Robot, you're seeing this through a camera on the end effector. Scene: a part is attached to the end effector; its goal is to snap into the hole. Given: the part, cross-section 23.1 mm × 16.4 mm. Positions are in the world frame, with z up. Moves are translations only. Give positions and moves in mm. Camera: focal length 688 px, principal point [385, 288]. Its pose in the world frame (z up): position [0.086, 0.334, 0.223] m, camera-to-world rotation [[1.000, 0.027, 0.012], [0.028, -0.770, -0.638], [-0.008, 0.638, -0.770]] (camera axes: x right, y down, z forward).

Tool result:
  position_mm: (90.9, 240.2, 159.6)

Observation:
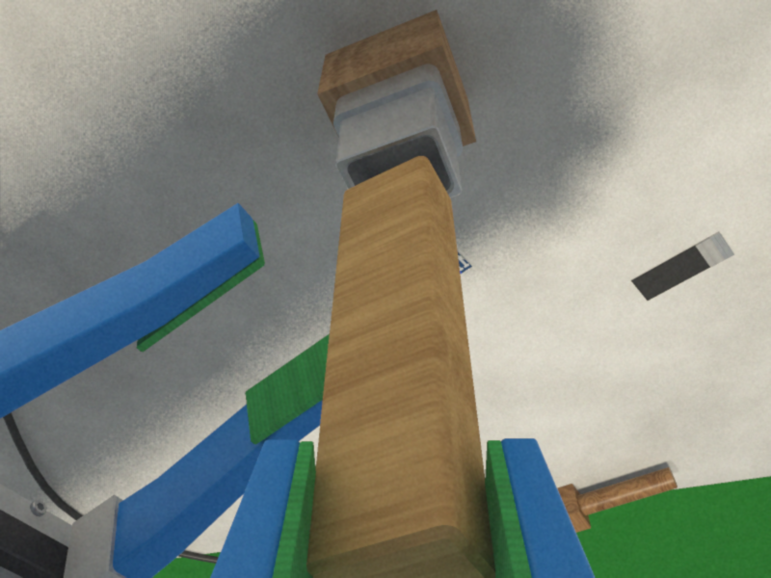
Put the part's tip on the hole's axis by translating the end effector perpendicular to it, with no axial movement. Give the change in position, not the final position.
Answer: (0.6, -0.8, 0.0)
